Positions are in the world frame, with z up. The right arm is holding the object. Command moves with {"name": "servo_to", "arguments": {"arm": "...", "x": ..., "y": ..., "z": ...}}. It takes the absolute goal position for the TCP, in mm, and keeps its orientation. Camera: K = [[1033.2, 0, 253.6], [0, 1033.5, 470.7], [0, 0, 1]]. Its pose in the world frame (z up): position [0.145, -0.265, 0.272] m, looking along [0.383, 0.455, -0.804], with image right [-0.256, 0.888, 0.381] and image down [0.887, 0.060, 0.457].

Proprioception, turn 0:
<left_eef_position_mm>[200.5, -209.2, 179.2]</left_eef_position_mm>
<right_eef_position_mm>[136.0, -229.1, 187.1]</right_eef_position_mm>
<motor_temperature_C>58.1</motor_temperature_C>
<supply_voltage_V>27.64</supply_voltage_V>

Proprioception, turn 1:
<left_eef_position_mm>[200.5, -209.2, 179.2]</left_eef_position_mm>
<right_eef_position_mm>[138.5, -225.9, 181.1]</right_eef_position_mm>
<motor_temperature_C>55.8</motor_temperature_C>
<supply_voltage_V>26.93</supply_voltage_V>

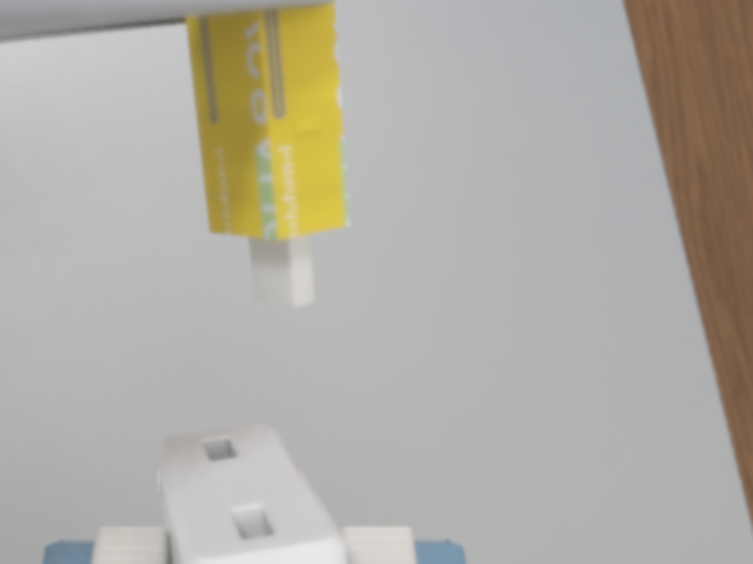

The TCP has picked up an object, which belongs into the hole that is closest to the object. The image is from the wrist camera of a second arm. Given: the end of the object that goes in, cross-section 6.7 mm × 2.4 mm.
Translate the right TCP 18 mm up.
{"name": "servo_to", "arguments": {"arm": "right", "x": 138.5, "y": -225.9, "z": 199.1}}

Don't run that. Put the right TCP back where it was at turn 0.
{"name": "servo_to", "arguments": {"arm": "right", "x": 136.0, "y": -229.1, "z": 187.1}}

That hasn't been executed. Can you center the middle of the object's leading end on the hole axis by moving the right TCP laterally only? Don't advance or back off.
{"name": "servo_to", "arguments": {"arm": "right", "x": 140.2, "y": -230.8, "z": 180.6}}

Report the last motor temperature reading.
55.8 C
